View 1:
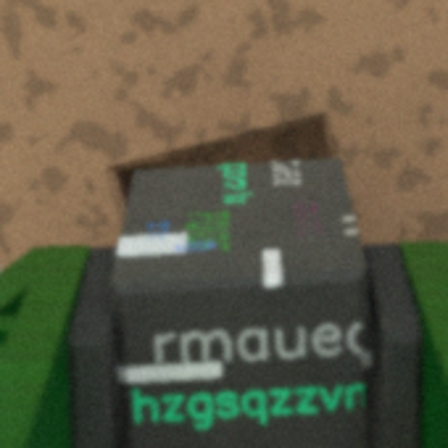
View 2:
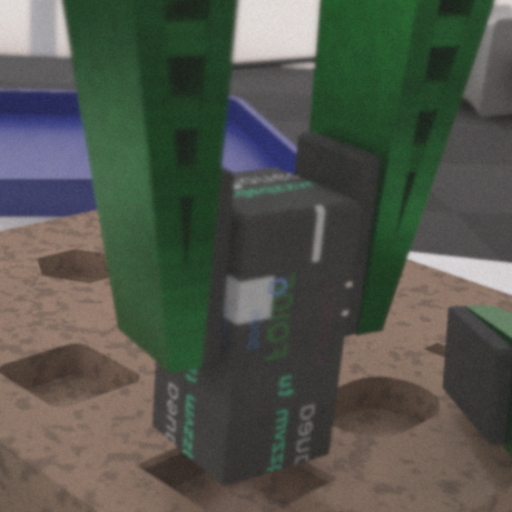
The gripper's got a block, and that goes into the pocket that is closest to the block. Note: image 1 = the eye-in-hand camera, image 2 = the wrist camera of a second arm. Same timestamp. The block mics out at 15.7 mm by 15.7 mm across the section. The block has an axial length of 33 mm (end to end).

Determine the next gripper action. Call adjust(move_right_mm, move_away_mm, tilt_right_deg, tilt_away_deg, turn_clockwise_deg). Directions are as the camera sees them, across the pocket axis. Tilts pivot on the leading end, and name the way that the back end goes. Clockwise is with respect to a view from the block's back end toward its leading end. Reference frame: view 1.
adjust(0.0, 0.0, 0, 0, -11)
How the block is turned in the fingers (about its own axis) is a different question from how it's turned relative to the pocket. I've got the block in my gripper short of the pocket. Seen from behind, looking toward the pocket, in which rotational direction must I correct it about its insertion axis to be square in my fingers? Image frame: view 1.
Clockwise
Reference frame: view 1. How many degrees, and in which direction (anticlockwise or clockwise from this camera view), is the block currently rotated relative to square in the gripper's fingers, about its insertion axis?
3°, anticlockwise
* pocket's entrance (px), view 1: [244, 248]
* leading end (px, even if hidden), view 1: [244, 262]
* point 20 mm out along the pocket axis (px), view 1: [245, 322]
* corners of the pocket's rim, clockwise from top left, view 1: [114, 173], [322, 121], [371, 321], [169, 370]
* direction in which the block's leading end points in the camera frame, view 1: [-0.02, -0.28, 0.96]
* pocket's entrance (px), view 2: [236, 471]
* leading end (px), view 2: [238, 443]
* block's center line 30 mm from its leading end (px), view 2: [260, 211]
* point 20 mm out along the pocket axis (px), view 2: [249, 326]
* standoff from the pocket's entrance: 4.1 mm
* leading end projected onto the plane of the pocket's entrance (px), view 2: [236, 471]
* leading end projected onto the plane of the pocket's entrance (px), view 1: [244, 248]
